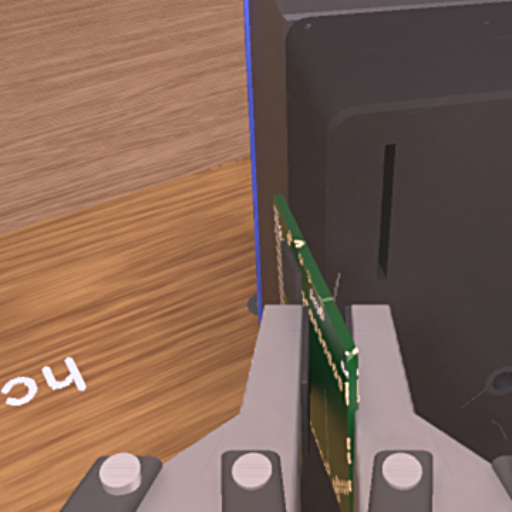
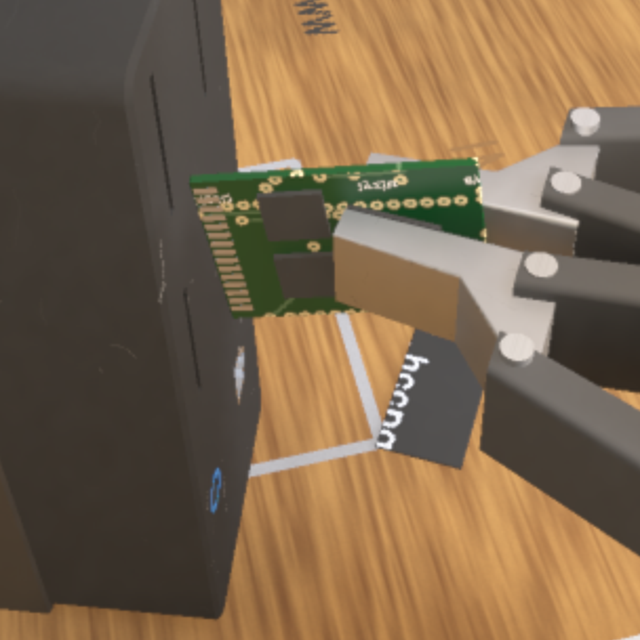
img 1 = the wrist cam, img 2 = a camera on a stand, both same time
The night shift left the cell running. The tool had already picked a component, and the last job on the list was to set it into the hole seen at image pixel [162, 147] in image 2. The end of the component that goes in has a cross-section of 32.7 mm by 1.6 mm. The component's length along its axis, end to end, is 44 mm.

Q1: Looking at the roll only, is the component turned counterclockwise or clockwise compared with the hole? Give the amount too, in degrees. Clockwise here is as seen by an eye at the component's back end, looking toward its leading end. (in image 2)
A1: 1 deg counterclockwise

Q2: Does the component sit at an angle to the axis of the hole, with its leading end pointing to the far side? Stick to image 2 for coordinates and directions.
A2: yes

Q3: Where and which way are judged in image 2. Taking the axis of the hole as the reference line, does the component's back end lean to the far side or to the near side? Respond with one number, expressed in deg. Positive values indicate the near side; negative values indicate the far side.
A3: 4

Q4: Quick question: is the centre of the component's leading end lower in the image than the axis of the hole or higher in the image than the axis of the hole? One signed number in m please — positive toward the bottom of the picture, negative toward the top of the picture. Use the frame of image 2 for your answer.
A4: 0.0166

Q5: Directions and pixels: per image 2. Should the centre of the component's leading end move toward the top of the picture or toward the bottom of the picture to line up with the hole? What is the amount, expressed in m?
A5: 0.0166 m up

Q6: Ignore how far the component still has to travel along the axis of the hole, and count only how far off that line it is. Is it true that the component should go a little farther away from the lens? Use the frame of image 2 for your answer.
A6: Yes

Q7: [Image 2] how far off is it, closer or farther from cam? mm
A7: closer, 15.9 mm

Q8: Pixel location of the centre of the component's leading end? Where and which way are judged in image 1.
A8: (282, 274)

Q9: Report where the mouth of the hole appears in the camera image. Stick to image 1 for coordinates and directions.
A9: (385, 216)

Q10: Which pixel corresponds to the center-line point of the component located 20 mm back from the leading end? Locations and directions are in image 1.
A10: (310, 342)

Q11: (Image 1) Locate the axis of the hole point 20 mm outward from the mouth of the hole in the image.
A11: (417, 282)

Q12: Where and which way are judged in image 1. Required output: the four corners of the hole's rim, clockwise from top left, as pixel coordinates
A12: (384, 144), (395, 143), (386, 279), (376, 280)

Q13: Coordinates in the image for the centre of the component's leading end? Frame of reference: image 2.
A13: (212, 250)

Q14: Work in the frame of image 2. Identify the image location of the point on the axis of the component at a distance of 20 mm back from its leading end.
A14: (335, 244)

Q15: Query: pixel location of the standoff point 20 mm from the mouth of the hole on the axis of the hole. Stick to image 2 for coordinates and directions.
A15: (275, 154)

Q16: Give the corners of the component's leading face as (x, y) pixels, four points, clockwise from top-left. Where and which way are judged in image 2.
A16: (189, 175), (233, 311), (232, 318), (188, 182)

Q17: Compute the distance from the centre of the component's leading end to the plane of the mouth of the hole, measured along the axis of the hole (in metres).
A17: 0.0131

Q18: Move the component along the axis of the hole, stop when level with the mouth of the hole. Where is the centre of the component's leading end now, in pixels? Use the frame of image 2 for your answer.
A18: (132, 245)

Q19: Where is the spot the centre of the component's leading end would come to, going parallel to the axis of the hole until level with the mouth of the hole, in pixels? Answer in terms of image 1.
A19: (270, 230)
